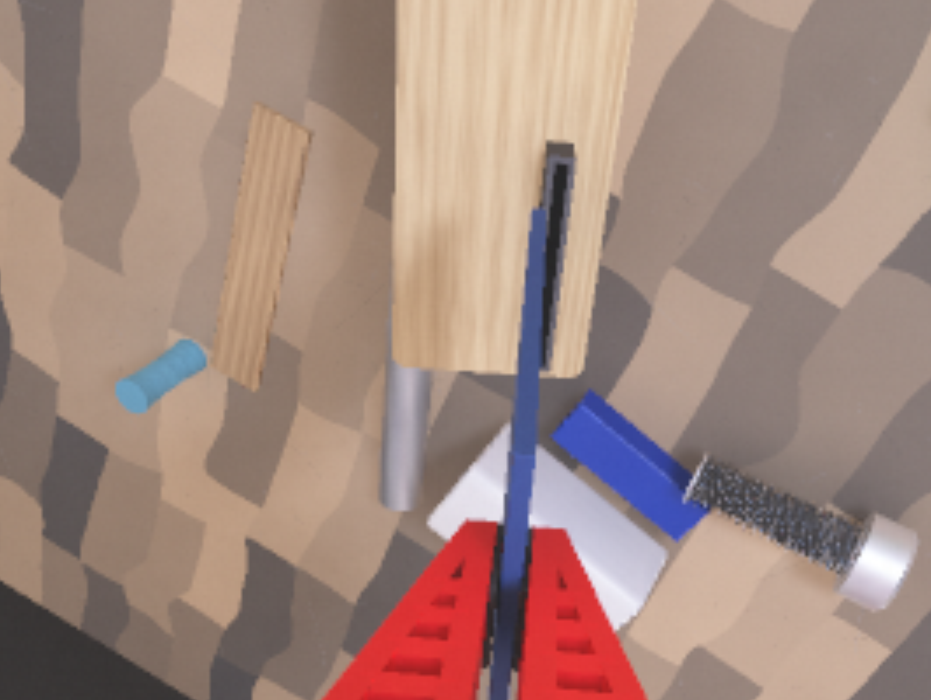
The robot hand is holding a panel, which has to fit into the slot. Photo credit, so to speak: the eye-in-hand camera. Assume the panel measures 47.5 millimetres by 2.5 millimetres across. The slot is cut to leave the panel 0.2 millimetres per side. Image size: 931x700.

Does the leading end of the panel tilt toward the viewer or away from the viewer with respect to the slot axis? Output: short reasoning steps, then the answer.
If it were straight, the panel would be seen about 30° from end-on
It's seen about 27° from end-on
Its back end leans 30 - 27 = 3° toward the viewer, so its leading end points away from the viewer
=> away

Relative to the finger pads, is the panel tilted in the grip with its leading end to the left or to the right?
left

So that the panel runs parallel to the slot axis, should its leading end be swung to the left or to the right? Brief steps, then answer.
Leading end at [526, 336]
50 mm back along its center line: [515, 497]
If it were straight, that would be at [541, 511]
The difference has a component of 23.7 px to the left
At about 7.04 px/mm, that's 23.7 / 7.04 = 3.4 mm
Its back end leans asin(3.4 / 50) = 4° that way, so its leading end points to the right
=> left

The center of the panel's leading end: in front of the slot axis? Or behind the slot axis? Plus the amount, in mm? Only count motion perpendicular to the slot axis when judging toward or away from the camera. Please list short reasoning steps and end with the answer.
Leading end at [526, 336], slot at [549, 271]
Gap along the axis ≈ 42.8 mm
Pushed straight in, it lands at [517, 234]
Its miss has a component of 40.4 px toward the viewer
Scale that way ≈ 4.35 px/mm
Offset = 40.4 / 4.35 = 9.3 mm
=> in front, 9.3 mm

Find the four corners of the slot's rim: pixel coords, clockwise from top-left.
[555, 163], [569, 164], [544, 367], [532, 366]

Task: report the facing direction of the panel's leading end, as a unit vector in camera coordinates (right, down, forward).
[-0.01, -0.59, 0.81]
